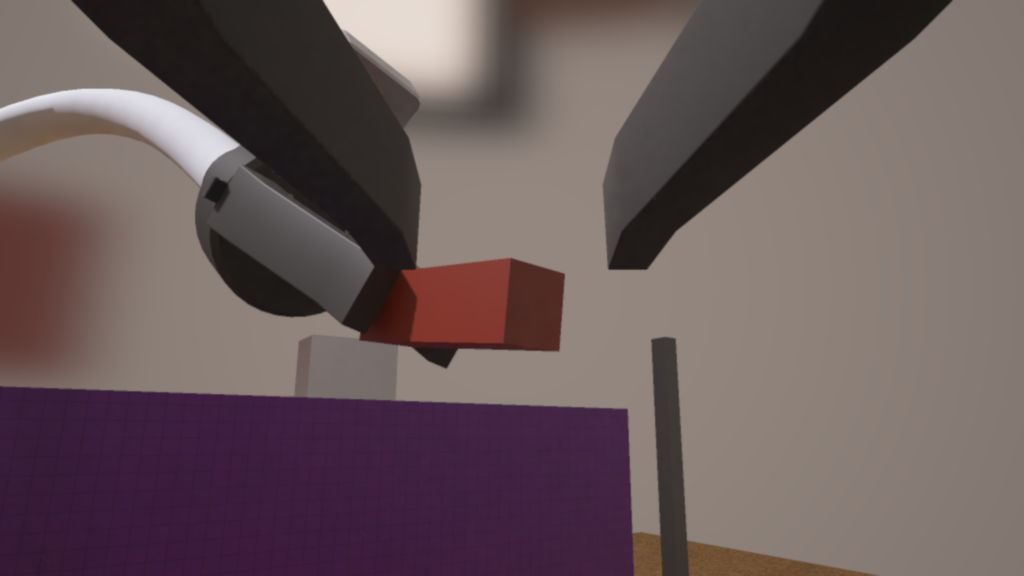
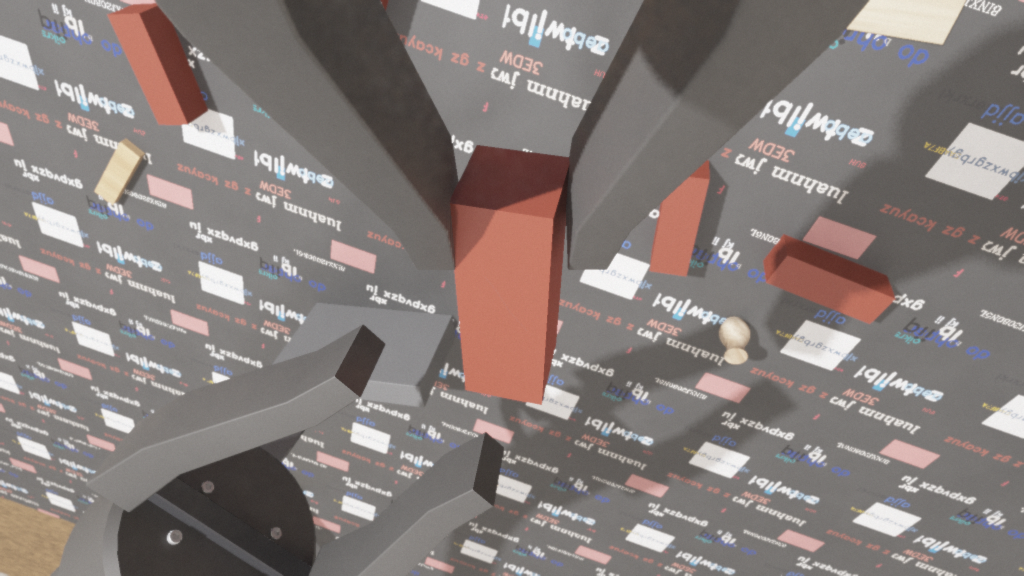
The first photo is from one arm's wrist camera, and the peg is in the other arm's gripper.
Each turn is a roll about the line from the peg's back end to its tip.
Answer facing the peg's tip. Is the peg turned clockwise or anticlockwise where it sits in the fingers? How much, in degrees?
13° anticlockwise

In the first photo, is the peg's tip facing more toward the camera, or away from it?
Toward
